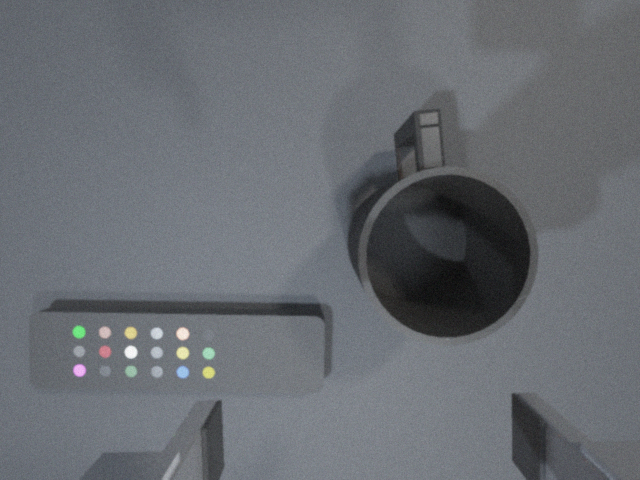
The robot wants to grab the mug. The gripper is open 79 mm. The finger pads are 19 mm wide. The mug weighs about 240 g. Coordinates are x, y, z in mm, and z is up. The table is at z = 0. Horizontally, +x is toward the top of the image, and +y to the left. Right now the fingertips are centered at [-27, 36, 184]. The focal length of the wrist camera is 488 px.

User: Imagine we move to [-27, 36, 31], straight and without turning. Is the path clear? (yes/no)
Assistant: no

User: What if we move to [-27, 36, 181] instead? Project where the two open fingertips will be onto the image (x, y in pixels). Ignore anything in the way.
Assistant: [225, 428] and [507, 422]
